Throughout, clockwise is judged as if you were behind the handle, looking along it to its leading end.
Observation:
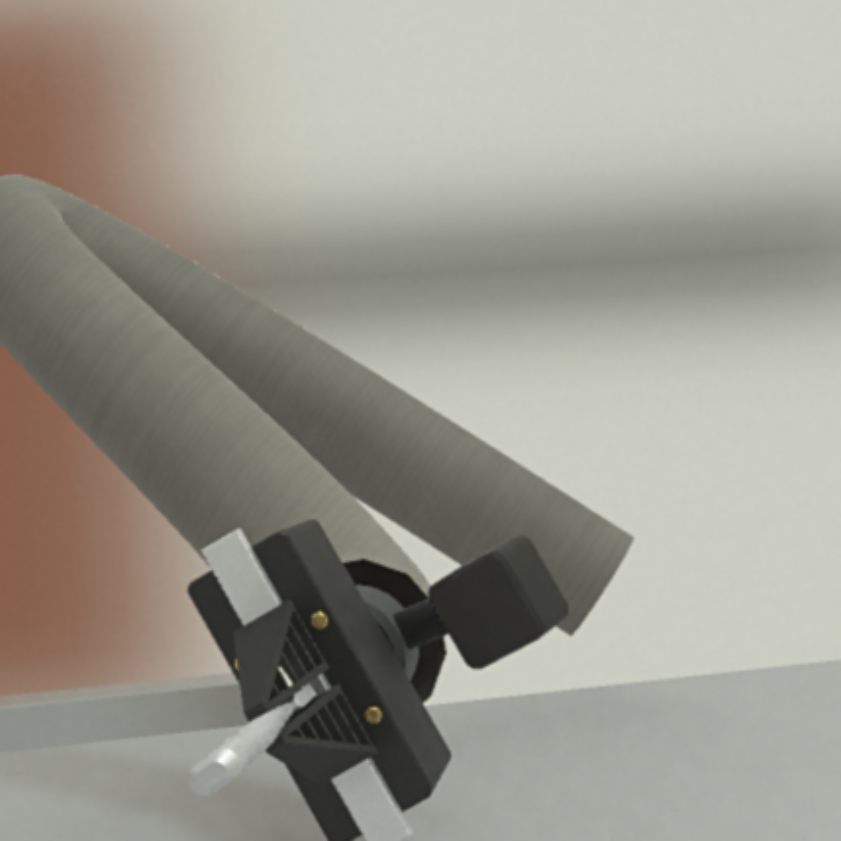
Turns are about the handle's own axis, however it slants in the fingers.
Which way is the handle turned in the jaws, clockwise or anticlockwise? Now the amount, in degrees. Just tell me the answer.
5° clockwise
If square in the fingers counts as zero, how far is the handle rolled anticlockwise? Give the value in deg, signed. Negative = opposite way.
-5
